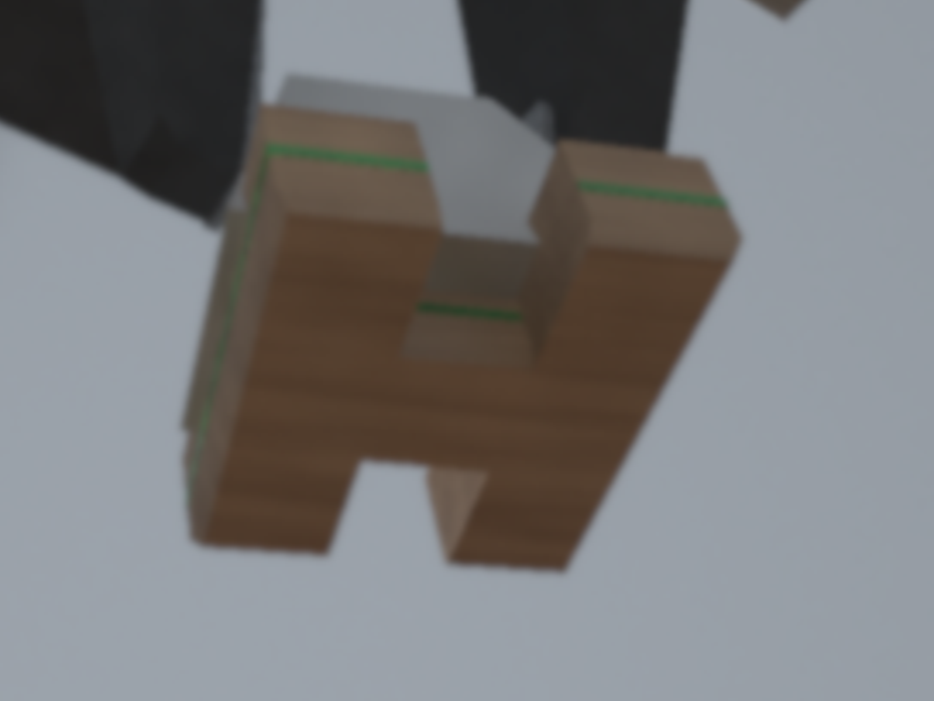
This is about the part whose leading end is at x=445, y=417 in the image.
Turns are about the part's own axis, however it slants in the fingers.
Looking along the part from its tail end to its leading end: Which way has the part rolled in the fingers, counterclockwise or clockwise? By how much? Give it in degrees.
clockwise, 18 degrees
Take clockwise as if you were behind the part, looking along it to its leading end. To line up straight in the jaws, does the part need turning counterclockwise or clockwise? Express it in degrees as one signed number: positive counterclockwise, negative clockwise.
18
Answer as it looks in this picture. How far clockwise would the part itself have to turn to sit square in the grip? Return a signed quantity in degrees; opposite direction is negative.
18
